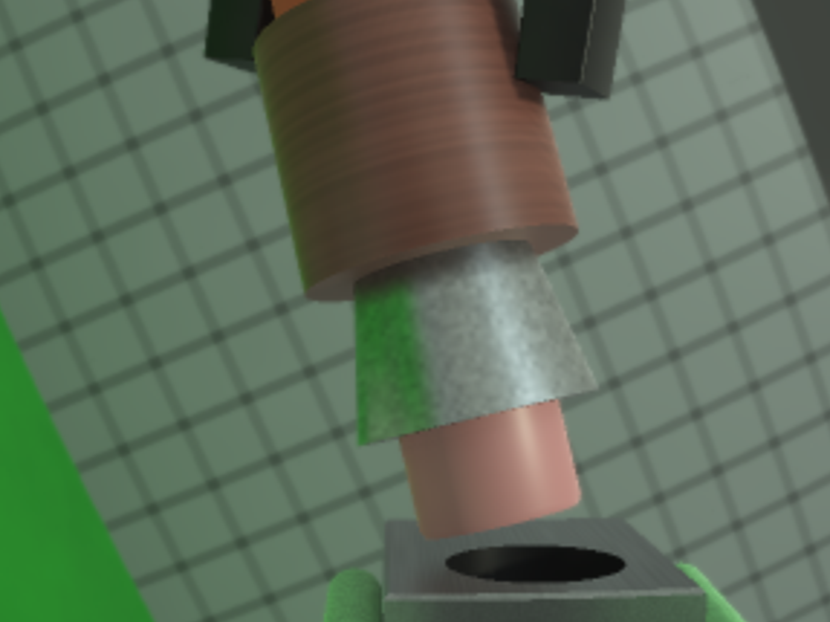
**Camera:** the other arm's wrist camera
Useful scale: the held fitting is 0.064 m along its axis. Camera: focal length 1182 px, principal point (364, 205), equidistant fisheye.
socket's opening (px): (535, 562)
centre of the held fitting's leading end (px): (502, 520)
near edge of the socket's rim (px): (536, 583)
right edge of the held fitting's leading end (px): (578, 502)
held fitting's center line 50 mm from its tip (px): (394, 67)
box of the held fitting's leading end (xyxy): [426, 501, 578, 539]
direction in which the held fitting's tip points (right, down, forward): [0.22, 0.95, -0.21]
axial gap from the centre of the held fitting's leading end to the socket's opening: 4.1 mm
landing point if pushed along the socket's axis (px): (501, 558)

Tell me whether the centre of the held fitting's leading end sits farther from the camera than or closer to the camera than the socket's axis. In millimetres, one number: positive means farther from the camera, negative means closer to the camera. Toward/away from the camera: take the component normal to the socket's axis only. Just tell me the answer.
+1.7

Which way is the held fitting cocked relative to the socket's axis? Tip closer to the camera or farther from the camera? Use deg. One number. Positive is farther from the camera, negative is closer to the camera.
-6

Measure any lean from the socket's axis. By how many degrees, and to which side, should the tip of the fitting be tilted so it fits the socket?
14° to the left

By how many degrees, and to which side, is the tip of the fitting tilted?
14° to the right
